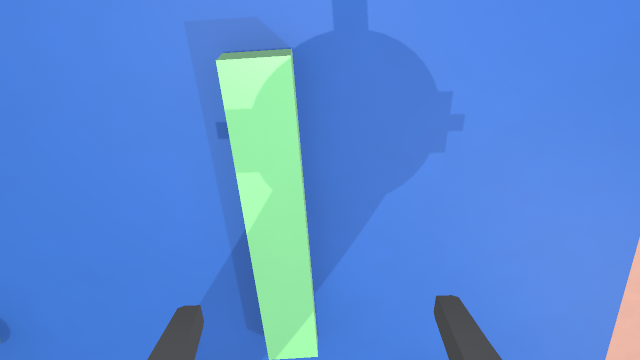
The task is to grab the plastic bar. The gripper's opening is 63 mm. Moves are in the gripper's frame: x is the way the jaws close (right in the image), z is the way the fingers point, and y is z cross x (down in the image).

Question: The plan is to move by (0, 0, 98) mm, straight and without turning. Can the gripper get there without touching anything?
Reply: Yes.
